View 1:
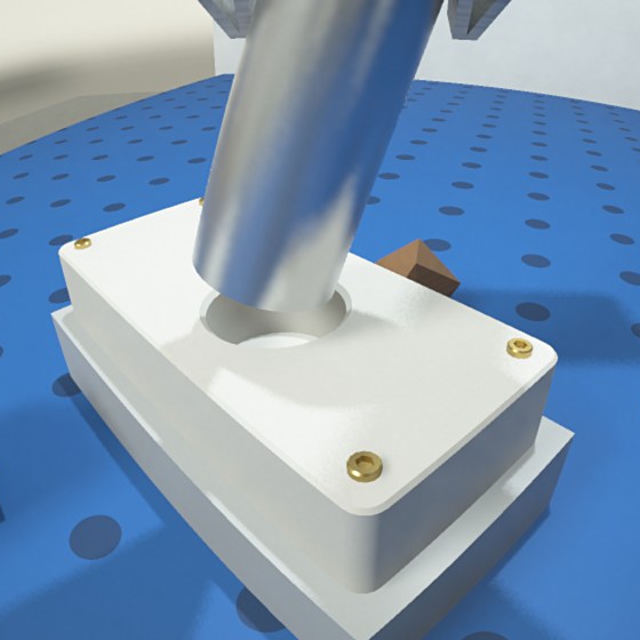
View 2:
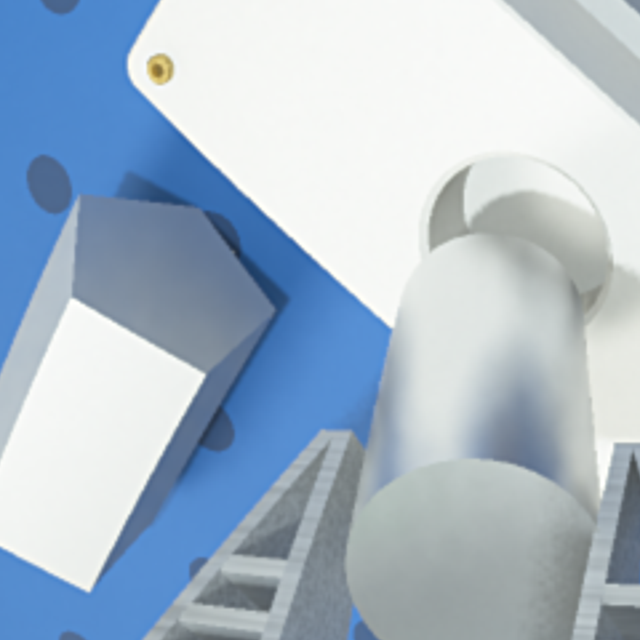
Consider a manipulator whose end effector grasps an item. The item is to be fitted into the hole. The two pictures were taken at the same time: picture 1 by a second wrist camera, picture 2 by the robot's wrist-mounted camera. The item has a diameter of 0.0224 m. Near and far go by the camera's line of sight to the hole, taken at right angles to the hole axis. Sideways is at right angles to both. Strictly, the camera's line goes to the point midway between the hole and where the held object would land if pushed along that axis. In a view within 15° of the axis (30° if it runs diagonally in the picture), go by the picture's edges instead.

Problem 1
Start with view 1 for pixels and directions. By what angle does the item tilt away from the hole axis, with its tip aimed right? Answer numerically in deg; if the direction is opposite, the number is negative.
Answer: -18
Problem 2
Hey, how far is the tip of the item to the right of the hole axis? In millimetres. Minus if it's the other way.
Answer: -1.3
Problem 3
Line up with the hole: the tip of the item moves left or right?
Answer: Right
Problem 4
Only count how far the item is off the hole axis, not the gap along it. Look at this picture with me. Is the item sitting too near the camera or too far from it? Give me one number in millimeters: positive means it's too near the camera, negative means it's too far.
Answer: +5.1 mm
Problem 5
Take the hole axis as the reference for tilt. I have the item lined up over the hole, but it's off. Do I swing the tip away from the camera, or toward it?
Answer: Toward the camera.
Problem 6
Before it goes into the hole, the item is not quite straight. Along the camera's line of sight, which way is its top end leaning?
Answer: Toward the camera
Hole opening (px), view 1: (275, 303)
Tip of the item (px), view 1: (264, 268)
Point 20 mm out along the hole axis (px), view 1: (267, 190)
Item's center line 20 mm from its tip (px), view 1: (301, 145)
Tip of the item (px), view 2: (490, 322)
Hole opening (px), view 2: (513, 251)
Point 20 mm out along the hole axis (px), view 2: (454, 319)
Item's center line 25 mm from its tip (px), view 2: (484, 423)
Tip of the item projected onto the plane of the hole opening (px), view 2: (515, 291)
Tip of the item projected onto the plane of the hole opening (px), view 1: (268, 320)
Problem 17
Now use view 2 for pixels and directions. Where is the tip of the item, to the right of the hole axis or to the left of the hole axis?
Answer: Right
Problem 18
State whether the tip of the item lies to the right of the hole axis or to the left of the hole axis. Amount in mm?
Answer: 3.4 mm right
